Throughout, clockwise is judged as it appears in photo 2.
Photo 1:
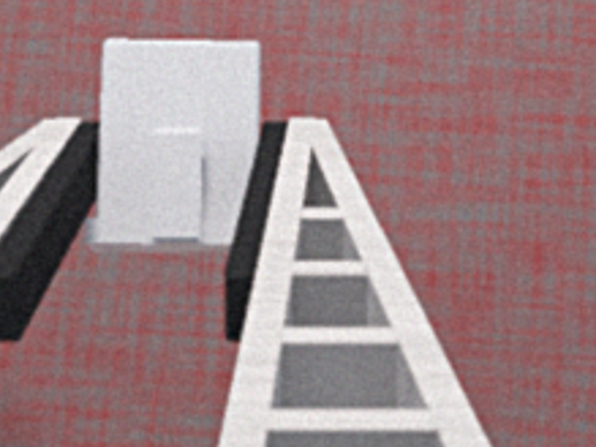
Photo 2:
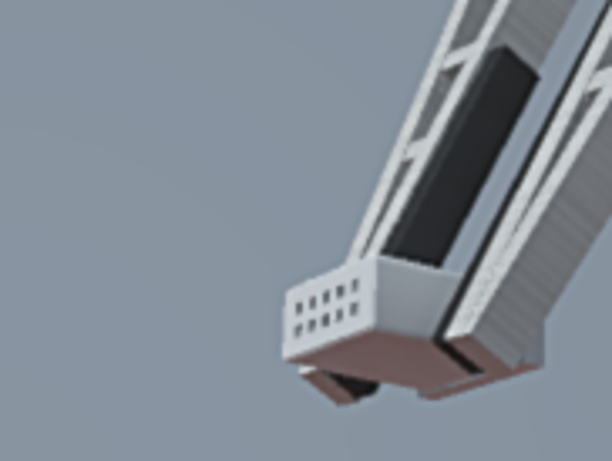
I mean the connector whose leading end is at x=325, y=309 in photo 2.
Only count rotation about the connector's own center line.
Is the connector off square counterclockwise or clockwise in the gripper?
counterclockwise

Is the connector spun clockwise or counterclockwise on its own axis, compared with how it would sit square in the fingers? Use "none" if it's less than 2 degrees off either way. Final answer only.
counterclockwise
